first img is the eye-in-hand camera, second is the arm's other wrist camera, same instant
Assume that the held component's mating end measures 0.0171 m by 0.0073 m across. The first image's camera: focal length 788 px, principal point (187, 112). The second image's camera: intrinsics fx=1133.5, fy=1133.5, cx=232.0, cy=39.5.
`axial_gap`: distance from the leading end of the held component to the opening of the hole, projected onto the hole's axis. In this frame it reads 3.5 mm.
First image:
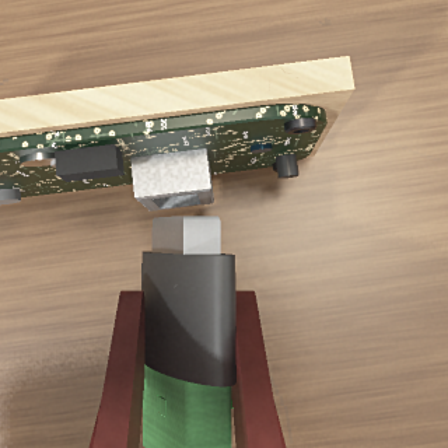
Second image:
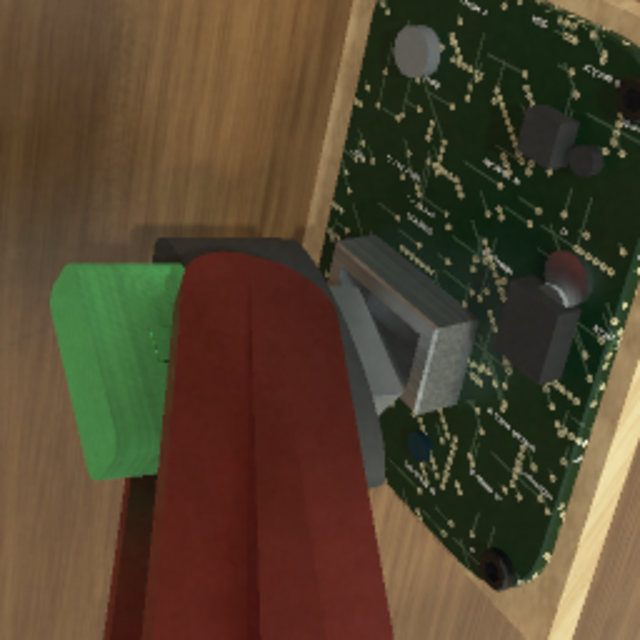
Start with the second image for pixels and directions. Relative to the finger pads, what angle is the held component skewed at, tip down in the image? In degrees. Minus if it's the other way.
0
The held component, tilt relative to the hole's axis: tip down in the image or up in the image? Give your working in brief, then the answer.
Tip at (368, 351)
30 mm back along its center line: (183, 361)
If it were straight, that would be at (184, 393)
The difference has a component of 31.6 px up in the image
At about 8.13 px/mm, that's 31.6 / 8.13 = 3.9 mm
Its back end leans asin(3.9 / 30) = 7° that way, so its tip points down in the image
Final answer: Down
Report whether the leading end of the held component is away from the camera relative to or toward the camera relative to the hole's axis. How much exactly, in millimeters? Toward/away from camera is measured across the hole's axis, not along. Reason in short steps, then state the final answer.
The second image: tip at (368, 351), hole at (372, 324)
The first image: tip at (184, 216), hole at (177, 201)
Let g be the gap along the axis, d the offset away from the second image's camera, and s the offset downward in the second image
s ≈ 3.5 mm
In the second image it looks 1.5 mm out along the axis: 0.8 g + 0.6 d - 0.01 s = 1.5
In the first image it looks 1.1 mm across the axis (right is positive): 0.7 d + 0.72 s = 1.1
Solving: g = 3.4 mm, d = -2.0 mm
Final answer: 2.0 mm toward
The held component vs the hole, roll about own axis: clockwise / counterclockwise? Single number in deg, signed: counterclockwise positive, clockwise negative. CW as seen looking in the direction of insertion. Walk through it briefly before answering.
Across its tip, its midline runs from (347, 302) to (390, 404)
Matched to the hole, that would run from (337, 319) to (401, 386)
So it's rolled about 25° clockwise
Final answer: -25
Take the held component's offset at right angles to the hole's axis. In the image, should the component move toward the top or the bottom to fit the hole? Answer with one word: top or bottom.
top
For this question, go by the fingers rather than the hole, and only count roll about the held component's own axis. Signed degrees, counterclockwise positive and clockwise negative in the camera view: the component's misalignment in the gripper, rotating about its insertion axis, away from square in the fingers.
-22°
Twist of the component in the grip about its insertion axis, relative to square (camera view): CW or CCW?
CW
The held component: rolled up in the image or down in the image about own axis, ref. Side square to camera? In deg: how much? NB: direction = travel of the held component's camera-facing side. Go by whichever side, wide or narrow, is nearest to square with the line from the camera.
29 deg up
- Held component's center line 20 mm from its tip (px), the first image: (184, 323)
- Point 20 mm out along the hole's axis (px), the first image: (188, 304)
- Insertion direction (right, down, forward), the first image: [-0.11, -0.97, 0.22]
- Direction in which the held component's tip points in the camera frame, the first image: [0.00, -0.99, 0.15]
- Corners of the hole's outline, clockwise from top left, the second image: (341, 265), (420, 334), (406, 387), (330, 315)
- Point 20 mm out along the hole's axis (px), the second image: (258, 349)
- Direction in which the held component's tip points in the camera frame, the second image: [0.85, 0.10, 0.51]
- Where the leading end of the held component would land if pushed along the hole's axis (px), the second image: (387, 347)
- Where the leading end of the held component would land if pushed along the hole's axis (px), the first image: (182, 198)
